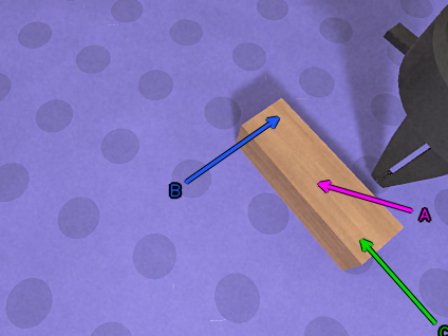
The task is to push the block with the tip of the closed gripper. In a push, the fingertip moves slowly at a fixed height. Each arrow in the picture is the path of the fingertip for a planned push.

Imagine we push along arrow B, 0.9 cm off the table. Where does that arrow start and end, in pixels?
From (186, 181) to (277, 118)

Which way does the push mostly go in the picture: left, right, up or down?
right

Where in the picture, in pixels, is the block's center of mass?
(310, 180)

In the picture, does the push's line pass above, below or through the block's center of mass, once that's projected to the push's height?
Above it

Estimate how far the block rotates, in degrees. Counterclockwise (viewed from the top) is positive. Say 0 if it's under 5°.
-29
